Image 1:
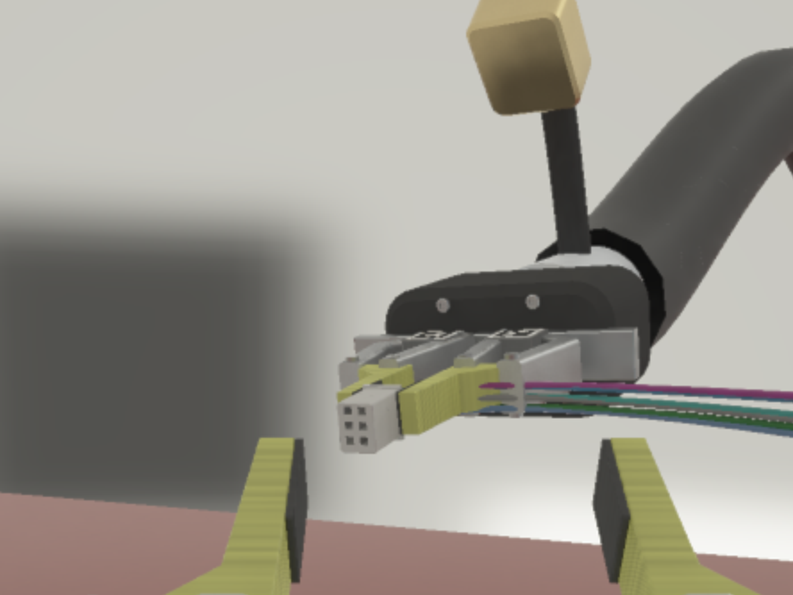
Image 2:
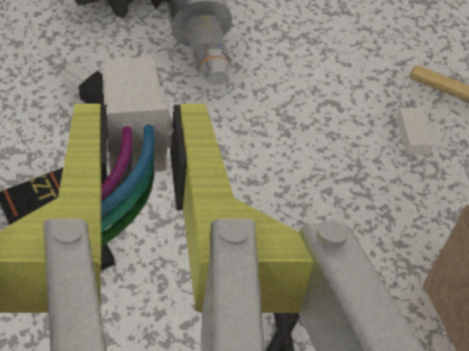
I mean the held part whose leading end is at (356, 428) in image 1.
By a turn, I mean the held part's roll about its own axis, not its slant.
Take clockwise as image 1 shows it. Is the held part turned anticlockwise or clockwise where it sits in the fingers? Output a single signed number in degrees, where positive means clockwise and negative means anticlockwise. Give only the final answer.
2
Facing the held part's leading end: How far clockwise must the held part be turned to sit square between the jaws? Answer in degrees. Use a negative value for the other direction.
-2
